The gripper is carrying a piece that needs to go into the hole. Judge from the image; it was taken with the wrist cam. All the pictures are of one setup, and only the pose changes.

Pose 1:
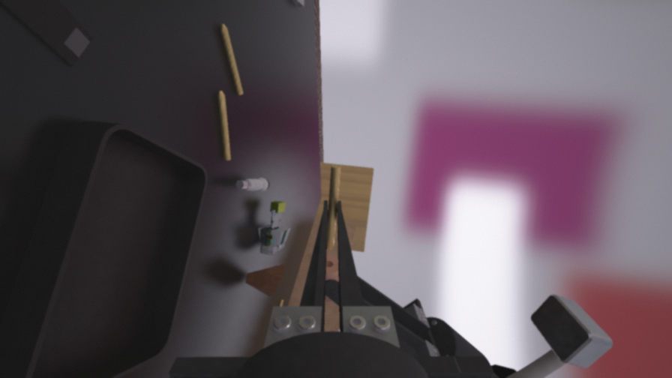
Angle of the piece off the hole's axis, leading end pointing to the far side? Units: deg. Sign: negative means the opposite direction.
0
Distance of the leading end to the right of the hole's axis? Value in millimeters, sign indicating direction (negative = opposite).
-0.2
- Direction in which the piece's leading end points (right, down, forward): [-0.07, 0.90, 0.42]

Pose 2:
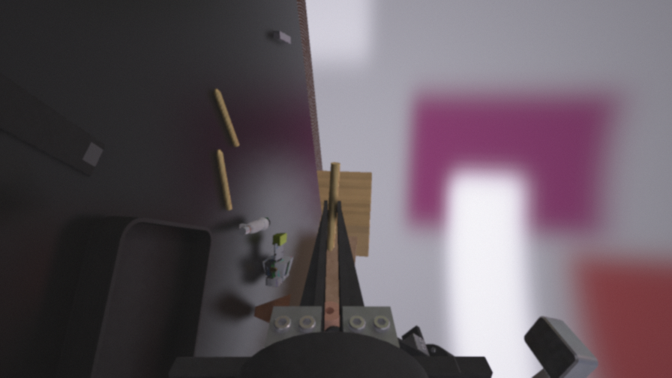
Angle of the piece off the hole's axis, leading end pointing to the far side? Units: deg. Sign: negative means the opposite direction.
-6
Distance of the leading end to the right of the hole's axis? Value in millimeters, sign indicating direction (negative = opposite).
0.1
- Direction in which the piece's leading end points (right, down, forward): [-0.07, 0.95, 0.31]

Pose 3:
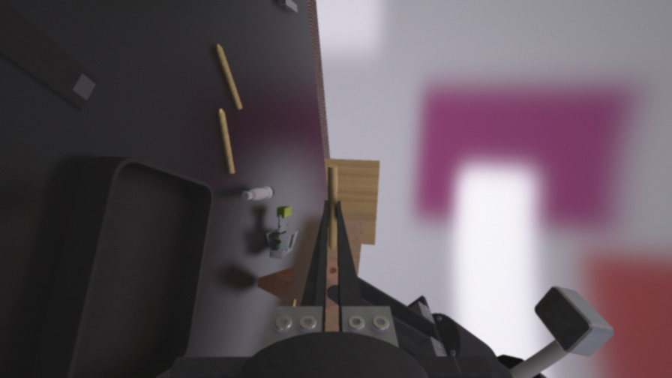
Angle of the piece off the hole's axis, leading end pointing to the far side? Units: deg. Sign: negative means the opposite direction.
-2
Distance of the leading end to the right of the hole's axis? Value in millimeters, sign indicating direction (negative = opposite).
0.0
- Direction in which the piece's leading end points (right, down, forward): [-0.01, 0.91, 0.42]

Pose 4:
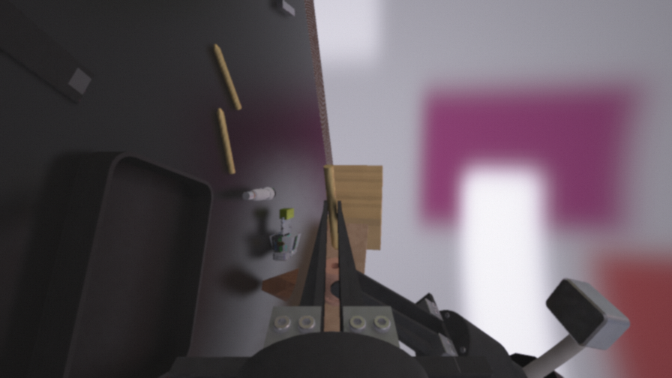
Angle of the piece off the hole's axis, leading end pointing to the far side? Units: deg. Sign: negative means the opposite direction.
0
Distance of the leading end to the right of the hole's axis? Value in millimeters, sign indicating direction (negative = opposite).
1.1
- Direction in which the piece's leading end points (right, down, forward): [0.08, 0.90, 0.42]

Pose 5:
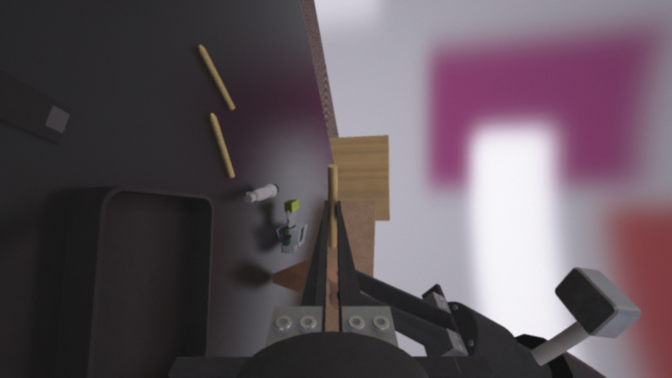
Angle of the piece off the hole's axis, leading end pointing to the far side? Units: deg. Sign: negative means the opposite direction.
-6
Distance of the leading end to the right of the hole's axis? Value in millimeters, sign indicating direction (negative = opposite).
-3.8
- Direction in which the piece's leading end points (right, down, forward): [-0.01, 0.91, 0.42]

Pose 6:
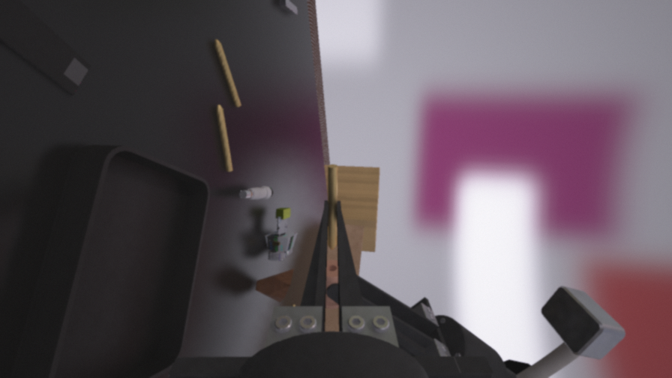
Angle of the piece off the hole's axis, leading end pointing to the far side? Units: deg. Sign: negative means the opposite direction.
0
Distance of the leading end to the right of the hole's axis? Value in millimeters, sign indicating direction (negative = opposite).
0.0
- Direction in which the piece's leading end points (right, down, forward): [-0.01, 0.91, 0.42]

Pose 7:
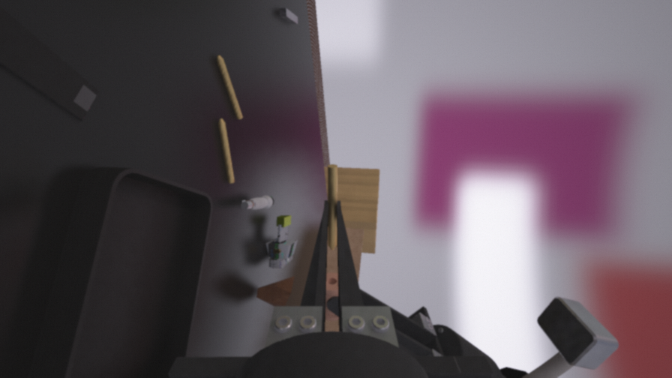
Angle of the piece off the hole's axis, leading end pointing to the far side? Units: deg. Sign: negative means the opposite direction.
0
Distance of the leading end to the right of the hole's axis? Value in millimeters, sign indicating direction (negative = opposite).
0.0
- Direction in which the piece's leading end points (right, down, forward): [-0.01, 0.91, 0.42]
